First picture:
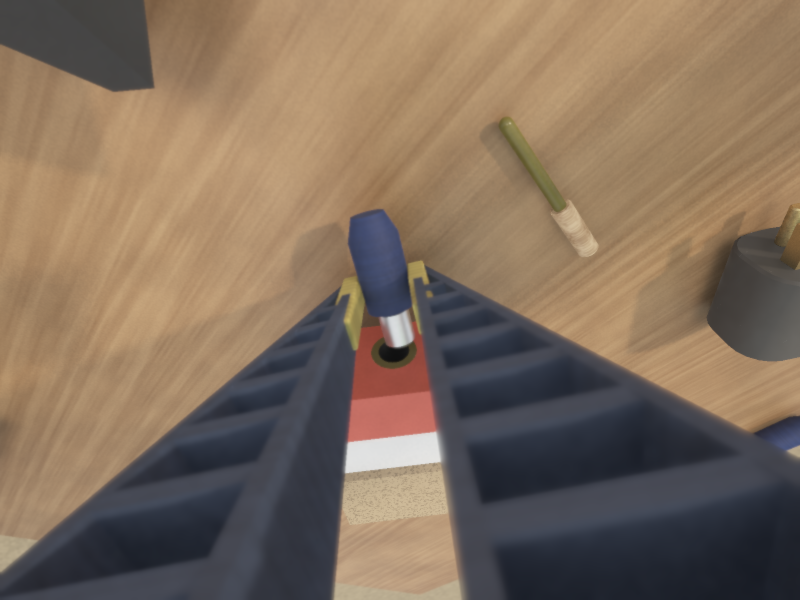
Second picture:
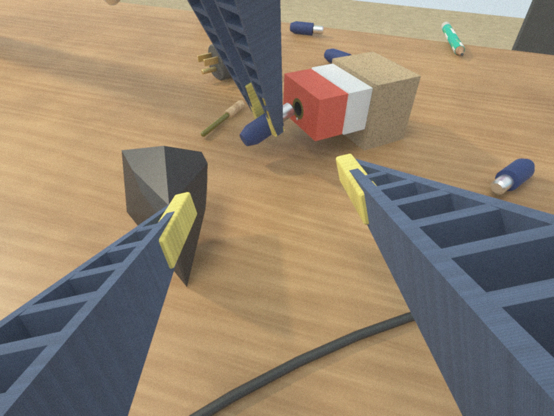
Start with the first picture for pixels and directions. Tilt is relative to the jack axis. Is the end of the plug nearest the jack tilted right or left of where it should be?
right
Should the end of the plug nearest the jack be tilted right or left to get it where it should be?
left
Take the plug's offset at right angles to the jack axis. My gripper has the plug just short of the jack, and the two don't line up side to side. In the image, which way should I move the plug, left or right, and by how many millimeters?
Left, 2.9 mm
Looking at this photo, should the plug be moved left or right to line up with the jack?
It should be moved left.
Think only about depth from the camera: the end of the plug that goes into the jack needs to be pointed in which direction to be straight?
Away from the camera
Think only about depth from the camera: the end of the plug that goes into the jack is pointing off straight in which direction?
Toward the camera
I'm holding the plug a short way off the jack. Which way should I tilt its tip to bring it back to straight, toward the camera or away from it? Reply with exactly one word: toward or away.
away
